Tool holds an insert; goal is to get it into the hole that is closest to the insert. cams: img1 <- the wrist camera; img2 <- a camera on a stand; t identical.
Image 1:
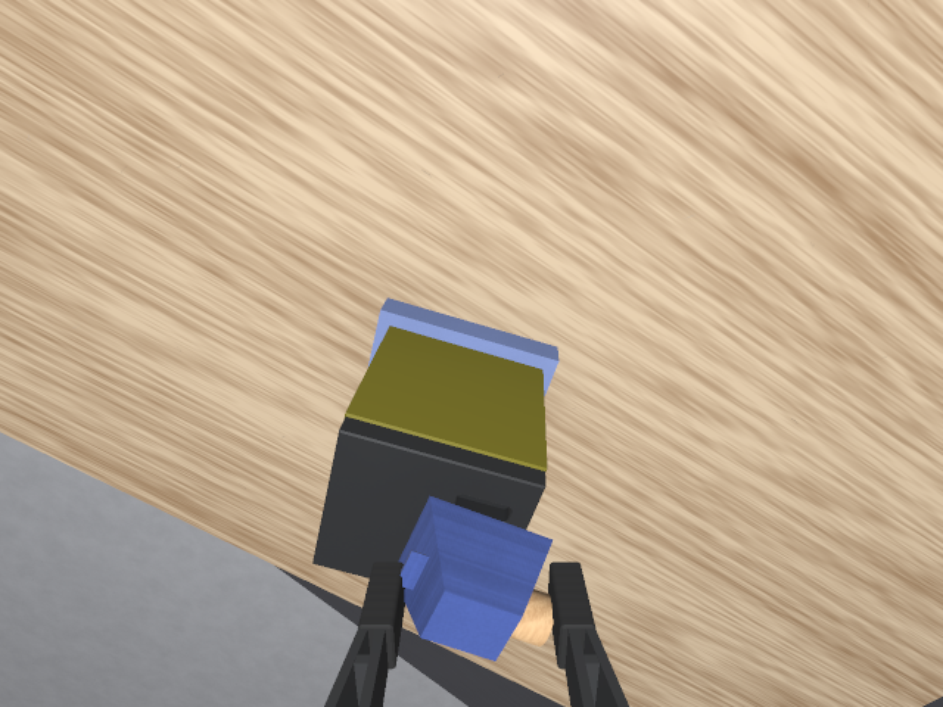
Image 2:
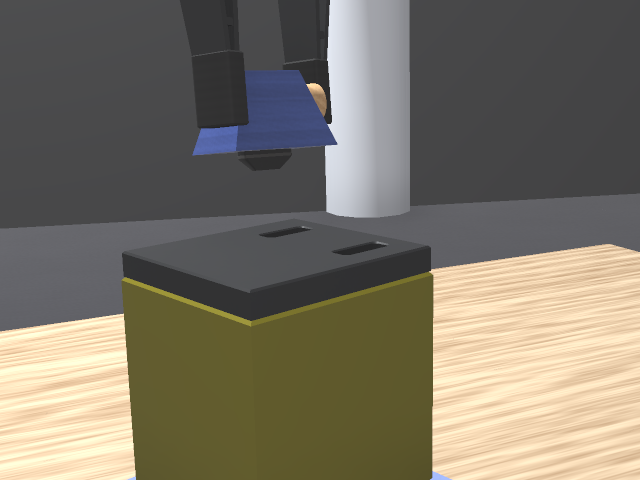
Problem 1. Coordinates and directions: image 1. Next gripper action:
Swing the insert's tail end 4.1° to the left and 6.8° further from the camera, pivoting on its tip. Turn it 7.4° anticlockwise, as seen from its tail end. Shift the insert 2 mm to the right and 5 mm further from the camera. Then push it straight in.
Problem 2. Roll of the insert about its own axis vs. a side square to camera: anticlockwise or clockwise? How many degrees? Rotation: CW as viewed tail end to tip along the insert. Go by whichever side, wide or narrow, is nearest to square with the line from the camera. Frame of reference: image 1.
22.6° clockwise
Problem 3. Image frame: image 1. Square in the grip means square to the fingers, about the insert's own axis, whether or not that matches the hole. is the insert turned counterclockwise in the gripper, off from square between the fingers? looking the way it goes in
no
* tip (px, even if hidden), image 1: [471, 541]
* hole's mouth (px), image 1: [482, 509]
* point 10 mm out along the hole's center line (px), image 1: [480, 534]
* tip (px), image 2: [266, 169]
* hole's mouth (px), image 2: [286, 231]
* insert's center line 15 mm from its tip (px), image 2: [262, 116]
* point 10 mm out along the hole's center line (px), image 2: [285, 197]
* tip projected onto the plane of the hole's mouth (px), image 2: [268, 231]
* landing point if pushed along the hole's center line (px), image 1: [477, 494]
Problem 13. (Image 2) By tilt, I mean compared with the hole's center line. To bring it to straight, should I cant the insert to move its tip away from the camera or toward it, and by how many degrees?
Tip away from the camera, 7.5°
